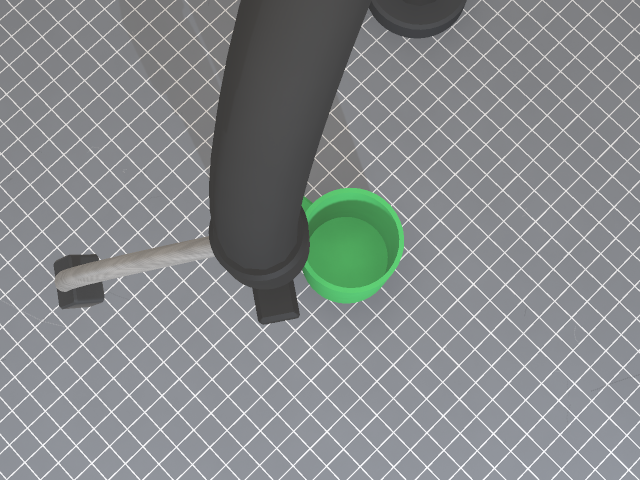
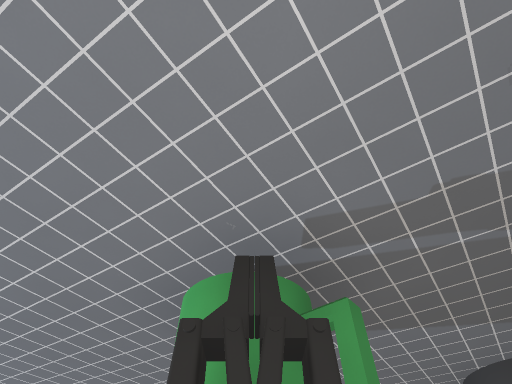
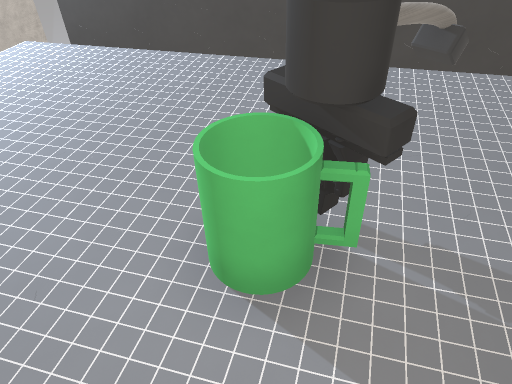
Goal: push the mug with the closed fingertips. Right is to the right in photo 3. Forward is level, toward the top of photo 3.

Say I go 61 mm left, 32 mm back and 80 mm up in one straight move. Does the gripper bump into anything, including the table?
Yes.
